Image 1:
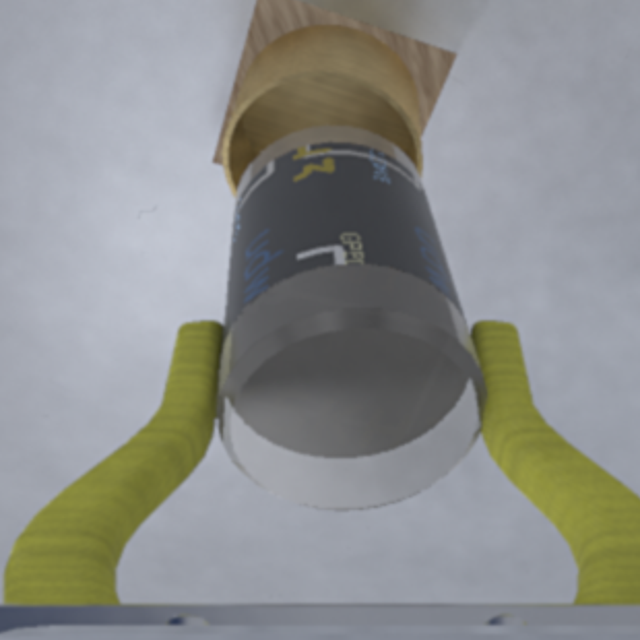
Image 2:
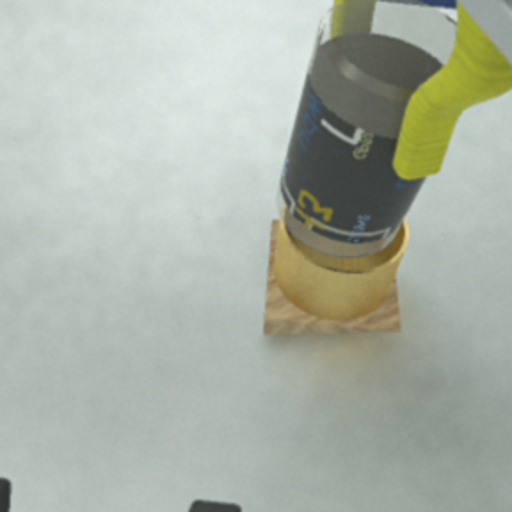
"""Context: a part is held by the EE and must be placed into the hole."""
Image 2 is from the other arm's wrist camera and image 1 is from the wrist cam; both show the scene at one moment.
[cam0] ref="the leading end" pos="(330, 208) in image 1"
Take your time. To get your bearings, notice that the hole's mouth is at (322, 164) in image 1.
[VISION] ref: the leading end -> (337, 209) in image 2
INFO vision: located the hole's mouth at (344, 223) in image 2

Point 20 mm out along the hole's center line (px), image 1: (316, 214)
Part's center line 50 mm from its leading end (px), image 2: (384, 88)
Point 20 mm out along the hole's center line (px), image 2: (355, 179)
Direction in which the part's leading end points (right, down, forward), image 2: [-0.16, 0.56, 0.81]
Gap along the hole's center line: 10 mm
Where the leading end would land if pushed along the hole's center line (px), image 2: (332, 229)
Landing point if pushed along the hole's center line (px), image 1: (332, 185)
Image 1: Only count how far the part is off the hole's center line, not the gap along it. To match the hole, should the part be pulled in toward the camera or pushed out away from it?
Pulled in
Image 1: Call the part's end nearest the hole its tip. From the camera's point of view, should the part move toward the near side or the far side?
Toward the near side.
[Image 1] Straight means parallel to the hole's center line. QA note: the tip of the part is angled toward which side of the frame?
Left
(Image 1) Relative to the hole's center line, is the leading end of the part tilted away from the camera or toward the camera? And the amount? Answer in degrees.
Away, 4°
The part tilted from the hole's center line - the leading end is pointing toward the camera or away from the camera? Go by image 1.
Away
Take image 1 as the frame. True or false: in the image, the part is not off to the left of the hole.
True
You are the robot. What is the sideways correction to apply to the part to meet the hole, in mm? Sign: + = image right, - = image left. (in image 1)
-3 mm
